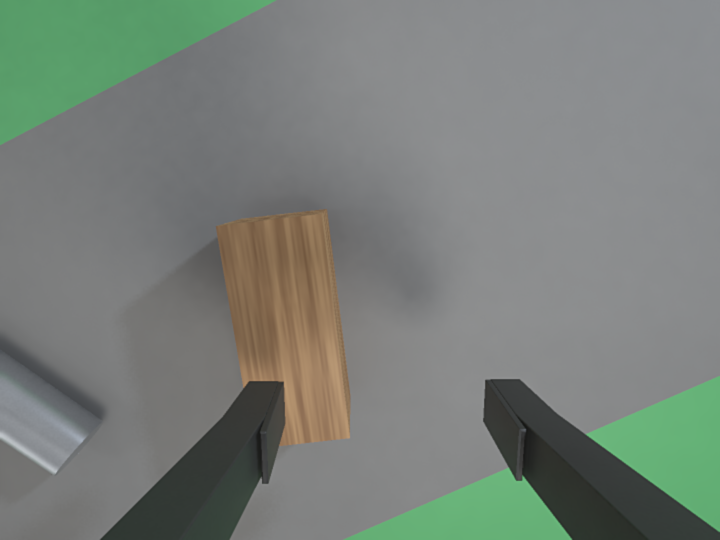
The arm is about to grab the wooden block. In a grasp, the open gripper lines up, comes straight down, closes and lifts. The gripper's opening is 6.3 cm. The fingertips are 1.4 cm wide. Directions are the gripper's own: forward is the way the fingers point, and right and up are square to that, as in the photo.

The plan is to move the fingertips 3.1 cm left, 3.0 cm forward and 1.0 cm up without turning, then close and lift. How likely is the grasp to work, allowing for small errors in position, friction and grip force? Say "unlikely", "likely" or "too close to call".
too close to call

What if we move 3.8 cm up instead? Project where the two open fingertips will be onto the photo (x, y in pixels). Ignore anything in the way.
(280, 283) and (489, 282)

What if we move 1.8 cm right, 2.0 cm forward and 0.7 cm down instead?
(343, 393) and (515, 392)

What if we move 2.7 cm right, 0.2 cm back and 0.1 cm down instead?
(370, 408) and (570, 406)

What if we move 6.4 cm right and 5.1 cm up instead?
(495, 241) and (704, 240)

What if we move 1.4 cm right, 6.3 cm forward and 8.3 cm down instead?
(338, 499) and (467, 497)

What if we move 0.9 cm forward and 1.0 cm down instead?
(289, 417) and (475, 415)
